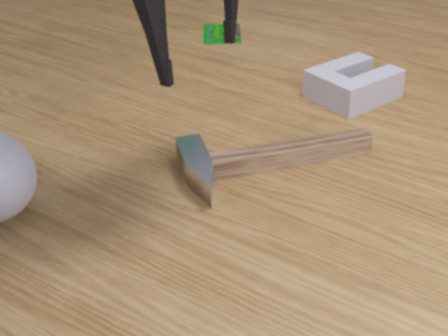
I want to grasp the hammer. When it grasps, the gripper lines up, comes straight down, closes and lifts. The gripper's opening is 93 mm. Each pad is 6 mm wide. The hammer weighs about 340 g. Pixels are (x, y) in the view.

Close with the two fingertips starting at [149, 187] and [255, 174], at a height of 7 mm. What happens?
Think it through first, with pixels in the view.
Way in: clear.
The fingers overlap it by 16 mm from their tips.
Width at the pads: 21 mm
Once gripped, the pads press on it about 15° from head-on.
Weight: about 340 g
Center of mass: [206, 163], 22 mm horizontally from the middle of where it's gripped
The pads can hold that.
Answer: It's held firmly, and lifts cleanly.
